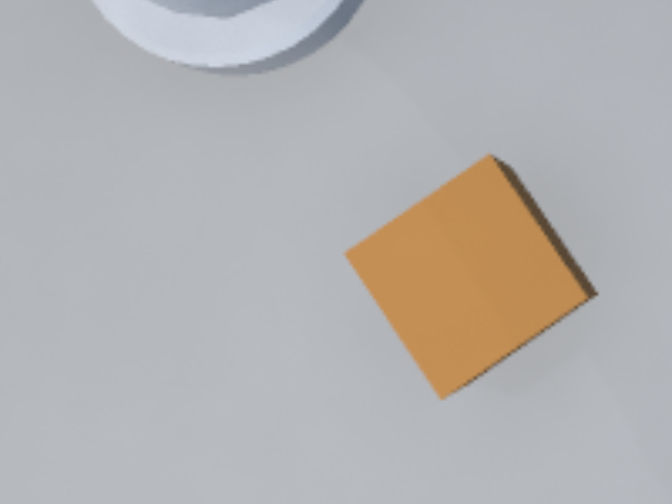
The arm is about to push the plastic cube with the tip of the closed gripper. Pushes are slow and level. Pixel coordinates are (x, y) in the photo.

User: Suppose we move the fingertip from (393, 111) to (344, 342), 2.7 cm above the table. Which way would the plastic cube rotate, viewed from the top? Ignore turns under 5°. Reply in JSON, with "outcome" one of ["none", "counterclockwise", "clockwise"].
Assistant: {"outcome": "counterclockwise"}
